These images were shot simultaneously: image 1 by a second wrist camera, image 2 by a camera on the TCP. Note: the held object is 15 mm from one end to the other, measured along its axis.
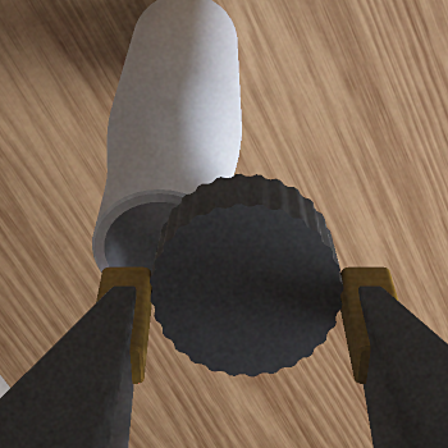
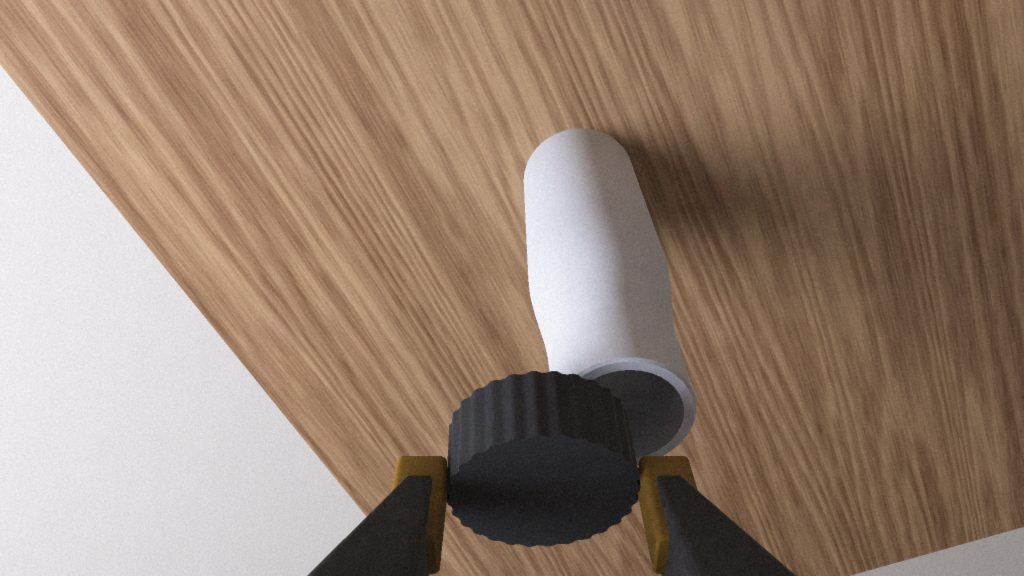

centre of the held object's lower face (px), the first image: (245, 256)
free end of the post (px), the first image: (161, 250)
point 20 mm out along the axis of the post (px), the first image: (153, 315)
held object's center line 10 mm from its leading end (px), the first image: (245, 280)
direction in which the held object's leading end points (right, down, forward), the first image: [0.03, -0.28, 0.96]
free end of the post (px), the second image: (625, 416)
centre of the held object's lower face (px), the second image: (539, 431)
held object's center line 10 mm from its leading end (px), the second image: (542, 473)
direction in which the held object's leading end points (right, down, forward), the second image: [-0.03, -0.66, 0.75]
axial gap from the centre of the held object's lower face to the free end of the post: 3.3 mm
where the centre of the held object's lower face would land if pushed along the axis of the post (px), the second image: (538, 421)
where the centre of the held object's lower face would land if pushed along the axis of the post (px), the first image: (244, 246)

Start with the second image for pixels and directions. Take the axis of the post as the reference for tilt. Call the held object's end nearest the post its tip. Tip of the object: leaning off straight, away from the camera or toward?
Toward
